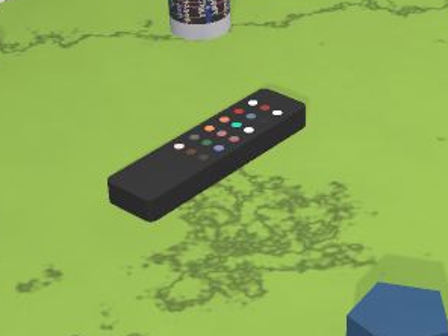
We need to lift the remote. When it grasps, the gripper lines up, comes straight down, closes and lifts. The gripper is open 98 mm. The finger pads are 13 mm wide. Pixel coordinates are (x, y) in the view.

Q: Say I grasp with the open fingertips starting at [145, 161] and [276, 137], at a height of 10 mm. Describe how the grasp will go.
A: A finger hits the remote on the way in.
